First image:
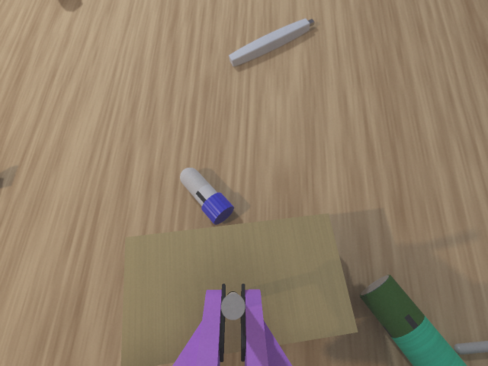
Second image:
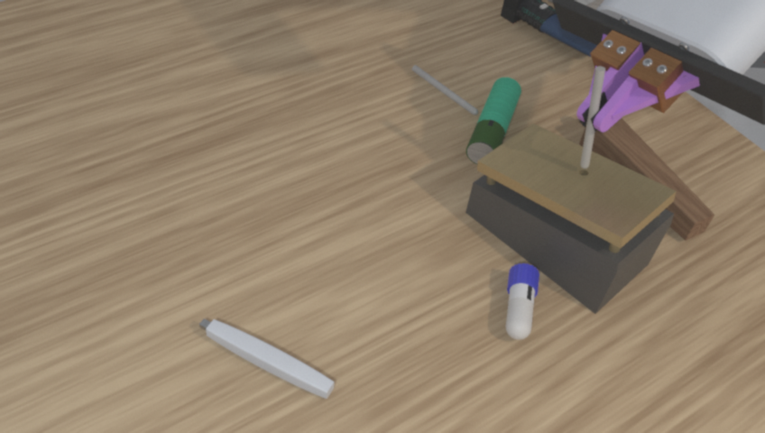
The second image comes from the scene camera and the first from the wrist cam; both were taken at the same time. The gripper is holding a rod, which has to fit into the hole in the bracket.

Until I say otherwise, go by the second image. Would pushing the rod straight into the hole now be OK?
Yes. It's lined up and straight, so slide it straight in.
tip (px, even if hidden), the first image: (233, 298)
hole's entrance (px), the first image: (232, 297)
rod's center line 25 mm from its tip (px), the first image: (233, 300)
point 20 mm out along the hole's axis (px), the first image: (232, 299)
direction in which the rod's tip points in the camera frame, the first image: [-0.05, 0.37, 0.93]
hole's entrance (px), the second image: (583, 172)
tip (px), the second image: (584, 167)
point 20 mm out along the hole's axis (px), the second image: (589, 140)
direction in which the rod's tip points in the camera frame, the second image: [0.04, 0.76, 0.65]
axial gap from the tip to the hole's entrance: 3.0 mm
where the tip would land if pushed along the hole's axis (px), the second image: (583, 172)
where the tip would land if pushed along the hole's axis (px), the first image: (233, 297)
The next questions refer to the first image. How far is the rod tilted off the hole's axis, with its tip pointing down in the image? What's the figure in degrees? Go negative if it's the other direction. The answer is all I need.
0
